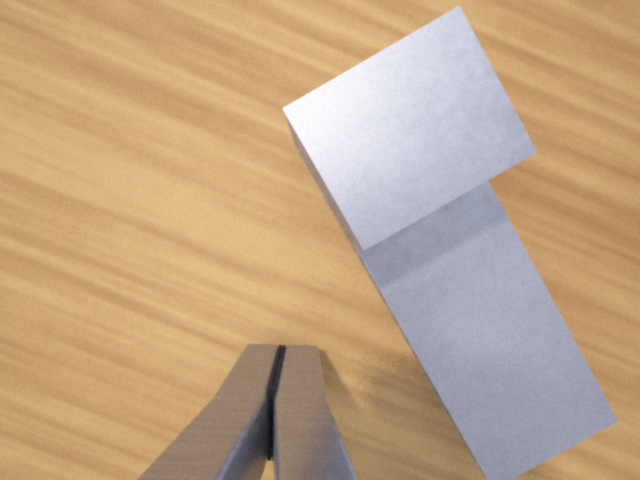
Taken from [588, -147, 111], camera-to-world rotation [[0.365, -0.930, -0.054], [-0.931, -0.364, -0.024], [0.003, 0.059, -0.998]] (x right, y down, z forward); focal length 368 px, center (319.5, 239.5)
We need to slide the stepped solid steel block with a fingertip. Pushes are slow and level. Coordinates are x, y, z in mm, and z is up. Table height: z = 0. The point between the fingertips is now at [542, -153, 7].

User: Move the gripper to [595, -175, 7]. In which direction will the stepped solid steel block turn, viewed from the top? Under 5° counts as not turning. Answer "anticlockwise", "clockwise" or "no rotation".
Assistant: no rotation

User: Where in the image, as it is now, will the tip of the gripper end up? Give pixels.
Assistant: [419, 232]

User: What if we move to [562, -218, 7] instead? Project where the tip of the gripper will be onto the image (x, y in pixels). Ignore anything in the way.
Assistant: [512, 392]
